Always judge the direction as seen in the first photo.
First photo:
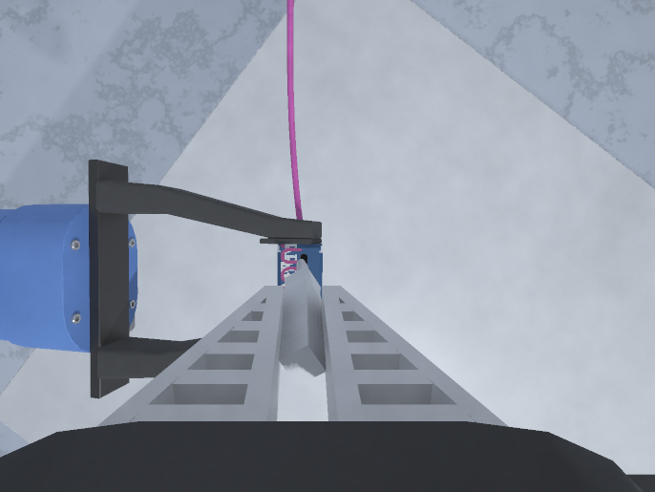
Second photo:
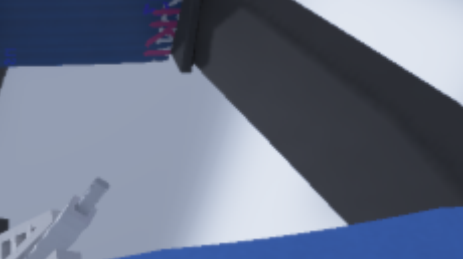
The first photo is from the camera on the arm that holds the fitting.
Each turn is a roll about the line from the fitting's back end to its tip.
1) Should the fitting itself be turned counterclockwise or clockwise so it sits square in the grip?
clockwise

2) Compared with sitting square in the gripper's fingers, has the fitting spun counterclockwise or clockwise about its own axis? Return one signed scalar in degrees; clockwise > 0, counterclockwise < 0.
-31
